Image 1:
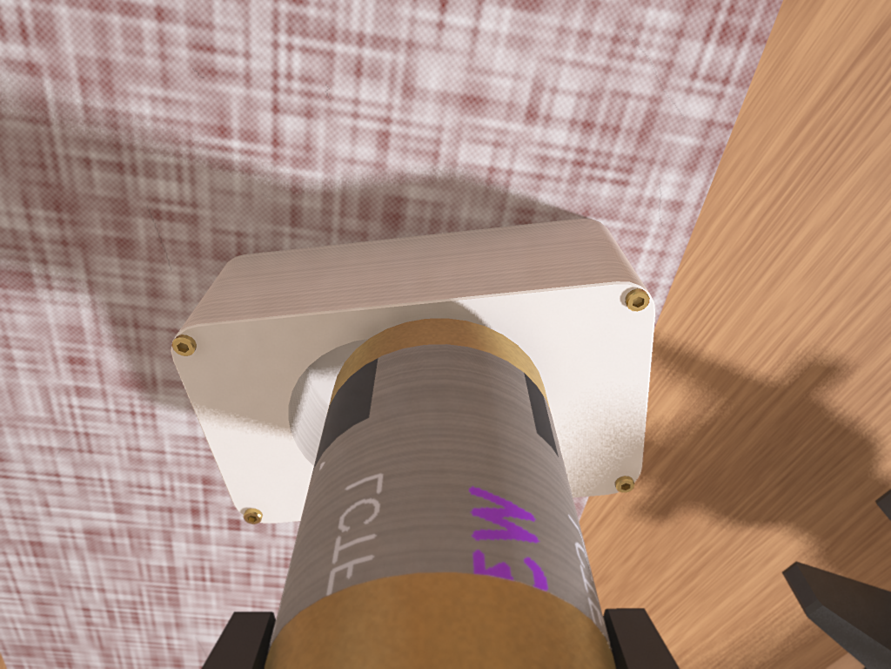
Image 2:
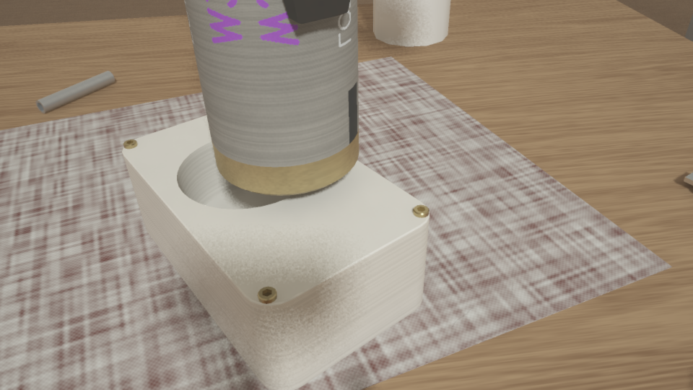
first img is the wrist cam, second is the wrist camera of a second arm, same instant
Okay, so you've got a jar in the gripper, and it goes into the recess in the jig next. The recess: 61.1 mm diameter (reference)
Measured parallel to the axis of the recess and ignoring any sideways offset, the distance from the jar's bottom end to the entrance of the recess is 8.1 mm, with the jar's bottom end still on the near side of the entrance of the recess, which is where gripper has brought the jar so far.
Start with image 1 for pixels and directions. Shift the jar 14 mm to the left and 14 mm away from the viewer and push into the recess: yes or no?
Yes. It's already straight, so go ahead.

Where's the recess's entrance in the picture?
(390, 423)

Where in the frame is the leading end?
(439, 406)

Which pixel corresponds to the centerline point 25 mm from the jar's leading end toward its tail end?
(439, 470)

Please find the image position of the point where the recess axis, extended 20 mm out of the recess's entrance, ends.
(385, 471)

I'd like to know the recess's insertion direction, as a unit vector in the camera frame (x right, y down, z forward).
[-0.01, -0.53, 0.85]

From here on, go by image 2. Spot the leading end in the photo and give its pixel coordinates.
(288, 156)

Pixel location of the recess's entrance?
(248, 166)

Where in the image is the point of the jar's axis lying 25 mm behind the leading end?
(283, 102)

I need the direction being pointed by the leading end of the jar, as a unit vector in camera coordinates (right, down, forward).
[0.02, 0.81, 0.58]

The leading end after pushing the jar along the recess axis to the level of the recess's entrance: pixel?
(290, 173)

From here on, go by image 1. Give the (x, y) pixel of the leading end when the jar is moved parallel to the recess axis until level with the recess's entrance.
(439, 388)
